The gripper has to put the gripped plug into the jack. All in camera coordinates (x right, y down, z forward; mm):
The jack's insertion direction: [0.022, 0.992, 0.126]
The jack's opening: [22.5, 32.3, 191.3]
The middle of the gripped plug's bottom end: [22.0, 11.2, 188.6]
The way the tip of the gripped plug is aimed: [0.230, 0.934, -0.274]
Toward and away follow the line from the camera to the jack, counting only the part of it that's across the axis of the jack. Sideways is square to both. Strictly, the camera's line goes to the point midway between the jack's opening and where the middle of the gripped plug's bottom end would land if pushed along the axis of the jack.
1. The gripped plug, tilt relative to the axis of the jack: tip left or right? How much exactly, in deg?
15° right

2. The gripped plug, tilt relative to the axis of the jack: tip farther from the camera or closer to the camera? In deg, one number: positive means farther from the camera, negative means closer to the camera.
-22

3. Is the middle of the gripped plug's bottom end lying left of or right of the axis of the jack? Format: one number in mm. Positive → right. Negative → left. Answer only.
0
